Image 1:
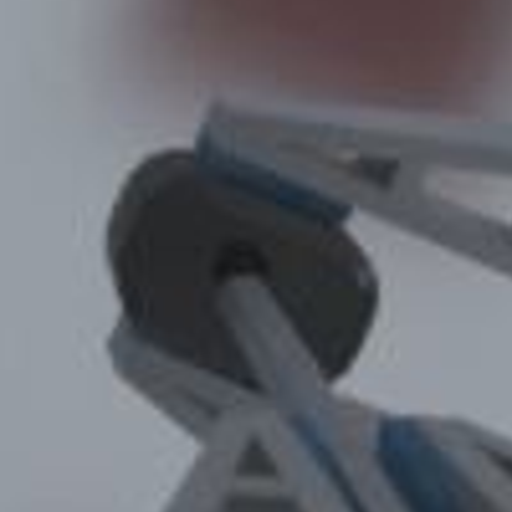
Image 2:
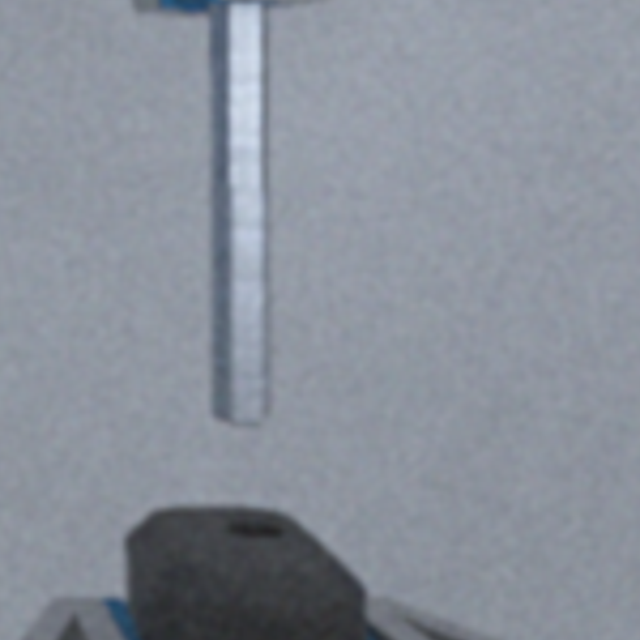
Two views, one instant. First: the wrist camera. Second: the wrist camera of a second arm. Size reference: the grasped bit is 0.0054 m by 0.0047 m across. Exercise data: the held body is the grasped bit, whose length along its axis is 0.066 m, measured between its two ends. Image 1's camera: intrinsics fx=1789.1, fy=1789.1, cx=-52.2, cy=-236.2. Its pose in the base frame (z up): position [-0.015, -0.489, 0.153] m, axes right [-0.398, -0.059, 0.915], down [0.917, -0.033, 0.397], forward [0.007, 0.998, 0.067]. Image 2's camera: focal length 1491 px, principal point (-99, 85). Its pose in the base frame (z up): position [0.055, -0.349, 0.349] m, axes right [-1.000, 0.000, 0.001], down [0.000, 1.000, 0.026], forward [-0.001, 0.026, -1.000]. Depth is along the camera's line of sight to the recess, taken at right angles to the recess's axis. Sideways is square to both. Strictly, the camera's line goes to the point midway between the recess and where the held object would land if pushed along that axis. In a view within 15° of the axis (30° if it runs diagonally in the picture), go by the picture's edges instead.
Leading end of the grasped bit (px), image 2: (241, 419)
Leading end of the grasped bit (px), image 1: (242, 298)
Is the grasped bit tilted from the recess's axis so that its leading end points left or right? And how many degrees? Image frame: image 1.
Left, 1°
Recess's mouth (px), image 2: (254, 530)
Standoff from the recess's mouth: 9.8 mm
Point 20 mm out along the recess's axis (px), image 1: (273, 327)
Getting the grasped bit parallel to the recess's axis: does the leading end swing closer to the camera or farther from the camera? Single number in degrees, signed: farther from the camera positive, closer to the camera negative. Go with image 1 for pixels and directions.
2
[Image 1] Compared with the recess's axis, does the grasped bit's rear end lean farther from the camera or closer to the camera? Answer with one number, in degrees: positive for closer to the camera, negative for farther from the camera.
-2
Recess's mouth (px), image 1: (240, 266)
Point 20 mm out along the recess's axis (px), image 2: (251, 309)
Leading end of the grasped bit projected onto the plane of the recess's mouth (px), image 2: (242, 527)
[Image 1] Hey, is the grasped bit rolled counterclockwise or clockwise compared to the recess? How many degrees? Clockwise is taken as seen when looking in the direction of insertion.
Counterclockwise, 1°
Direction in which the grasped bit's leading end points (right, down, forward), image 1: [-0.03, -0.03, 1.00]
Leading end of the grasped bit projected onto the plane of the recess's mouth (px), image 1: (228, 270)
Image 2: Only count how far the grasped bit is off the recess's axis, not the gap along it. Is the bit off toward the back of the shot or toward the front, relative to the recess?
Toward the back
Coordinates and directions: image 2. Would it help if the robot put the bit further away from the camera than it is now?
No
